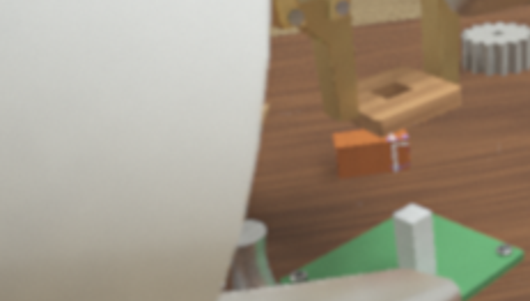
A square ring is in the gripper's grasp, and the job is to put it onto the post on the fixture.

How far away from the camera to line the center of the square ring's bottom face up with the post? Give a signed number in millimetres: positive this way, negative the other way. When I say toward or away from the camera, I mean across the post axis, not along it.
+1.0
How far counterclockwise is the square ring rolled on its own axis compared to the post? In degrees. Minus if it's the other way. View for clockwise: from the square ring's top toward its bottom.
-8
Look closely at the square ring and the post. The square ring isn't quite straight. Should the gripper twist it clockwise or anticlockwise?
anticlockwise
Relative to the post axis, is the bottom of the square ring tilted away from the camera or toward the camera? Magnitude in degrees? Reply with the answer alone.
away, 2°
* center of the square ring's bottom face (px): [393, 107]
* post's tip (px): [412, 213]
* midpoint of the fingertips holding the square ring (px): [393, 98]
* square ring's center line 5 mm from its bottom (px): [391, 93]
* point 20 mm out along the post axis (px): [407, 162]
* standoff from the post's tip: 40.4 mm
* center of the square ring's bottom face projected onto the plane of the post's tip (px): [404, 215]
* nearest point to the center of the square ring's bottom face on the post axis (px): [402, 105]
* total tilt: 3°
